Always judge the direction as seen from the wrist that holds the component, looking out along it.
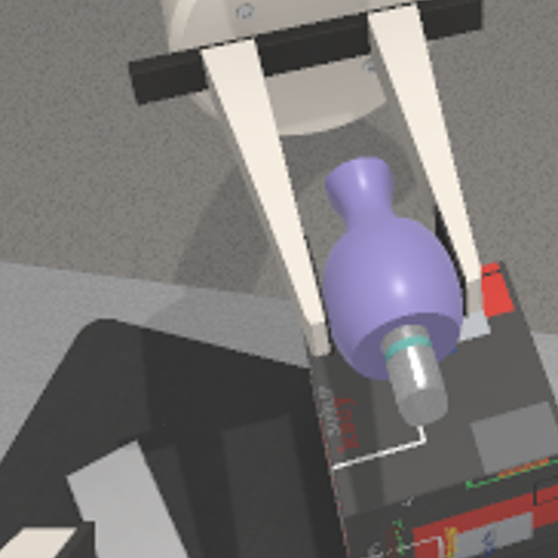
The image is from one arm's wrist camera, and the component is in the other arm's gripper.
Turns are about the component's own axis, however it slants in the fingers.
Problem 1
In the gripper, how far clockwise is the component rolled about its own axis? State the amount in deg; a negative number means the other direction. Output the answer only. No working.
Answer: +6.7
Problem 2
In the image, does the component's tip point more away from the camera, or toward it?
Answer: toward
